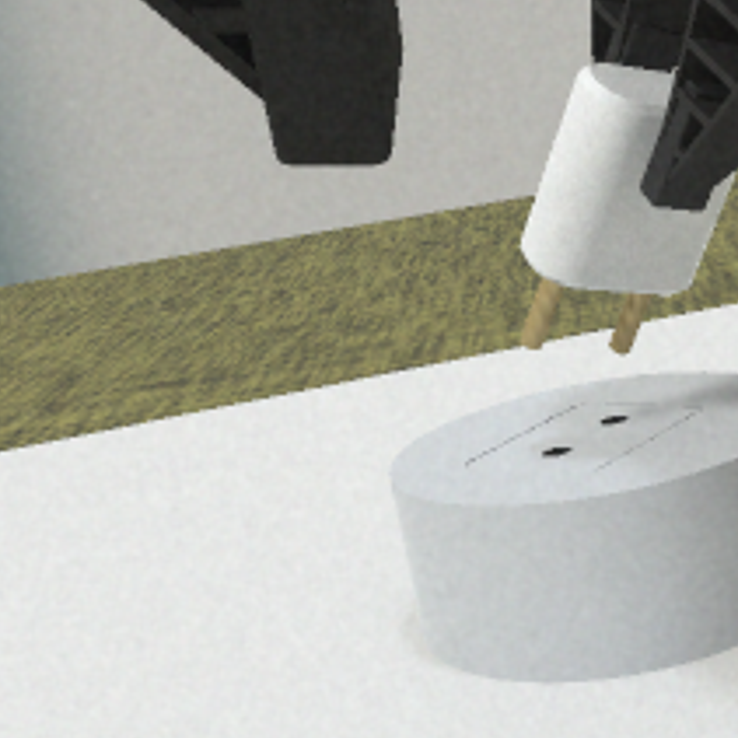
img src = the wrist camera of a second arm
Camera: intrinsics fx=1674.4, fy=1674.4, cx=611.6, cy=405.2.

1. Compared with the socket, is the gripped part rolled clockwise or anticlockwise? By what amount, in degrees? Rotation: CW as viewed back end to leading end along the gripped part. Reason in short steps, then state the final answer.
Across its leading end, its midline runs from (520, 344) to (628, 350)
Matched to the socket, that would run from (538, 362) to (610, 333)
So it's rolled about 29° clockwise
Final answer: clockwise, 29°
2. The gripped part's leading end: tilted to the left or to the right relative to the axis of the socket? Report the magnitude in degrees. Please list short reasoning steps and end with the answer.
Leading end at (575, 347)
50 mm back along its center line: (664, 108)
If it were straight, that would be at (527, 80)
The difference has a component of 127.3 px to the right
At about 5.67 px/mm, that's 127.3 / 5.67 = 22.5 mm
Its back end leans asin(22.5 / 50) = 27° that way, so its leading end points to the left
Final answer: left, 27°
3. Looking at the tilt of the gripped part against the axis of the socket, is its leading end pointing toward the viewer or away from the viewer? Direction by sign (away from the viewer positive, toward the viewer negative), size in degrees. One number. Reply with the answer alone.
19
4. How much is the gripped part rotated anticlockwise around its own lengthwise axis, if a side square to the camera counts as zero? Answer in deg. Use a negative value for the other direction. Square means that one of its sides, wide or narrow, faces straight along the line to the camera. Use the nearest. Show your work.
Across its leading end, its midline runs from (520, 344) to (628, 350)
Square to the camera, that would run from (517, 325) to (633, 369)
So it's rolled about 34° anticlockwise
Final answer: 34
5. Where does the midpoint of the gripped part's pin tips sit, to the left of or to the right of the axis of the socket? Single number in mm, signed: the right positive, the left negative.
1.0
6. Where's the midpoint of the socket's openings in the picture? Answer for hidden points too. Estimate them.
(585, 435)
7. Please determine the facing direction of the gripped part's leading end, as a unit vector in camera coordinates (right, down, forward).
[-0.32, 0.81, 0.49]
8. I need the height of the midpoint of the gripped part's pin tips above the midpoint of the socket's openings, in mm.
17.2 mm
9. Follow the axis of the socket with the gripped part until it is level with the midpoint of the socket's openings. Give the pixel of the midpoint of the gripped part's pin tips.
(590, 434)
